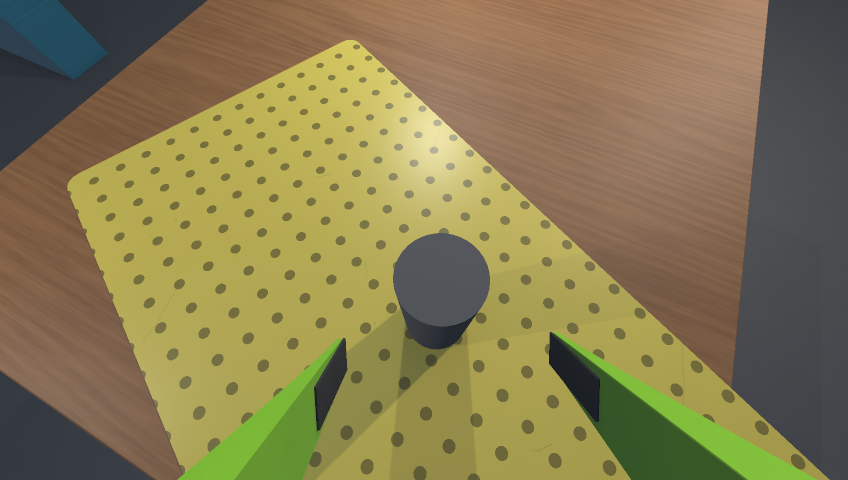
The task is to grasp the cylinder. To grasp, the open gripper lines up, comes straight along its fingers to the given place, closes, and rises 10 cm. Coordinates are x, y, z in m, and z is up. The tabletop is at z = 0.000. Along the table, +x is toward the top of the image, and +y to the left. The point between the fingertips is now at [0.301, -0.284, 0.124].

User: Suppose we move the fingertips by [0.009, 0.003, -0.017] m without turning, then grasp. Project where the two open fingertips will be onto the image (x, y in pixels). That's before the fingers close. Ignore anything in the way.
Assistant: [349, 337] and [529, 332]

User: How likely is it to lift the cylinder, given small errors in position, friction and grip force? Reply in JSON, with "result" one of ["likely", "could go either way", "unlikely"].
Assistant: {"result": "unlikely"}

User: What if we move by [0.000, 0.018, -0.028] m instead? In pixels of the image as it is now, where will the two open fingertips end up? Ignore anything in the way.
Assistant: [325, 358] and [497, 353]

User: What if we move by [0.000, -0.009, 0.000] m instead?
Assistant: [367, 353] and [569, 347]
